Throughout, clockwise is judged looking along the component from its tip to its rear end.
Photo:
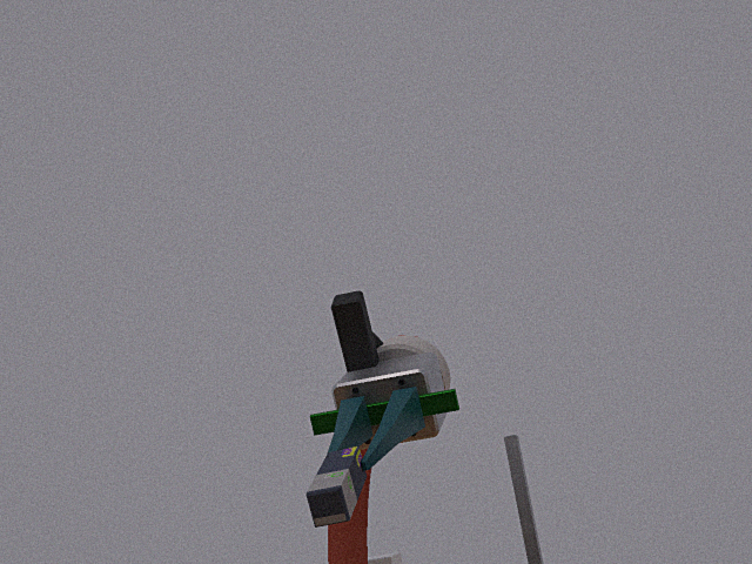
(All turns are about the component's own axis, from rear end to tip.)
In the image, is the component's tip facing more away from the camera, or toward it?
Toward
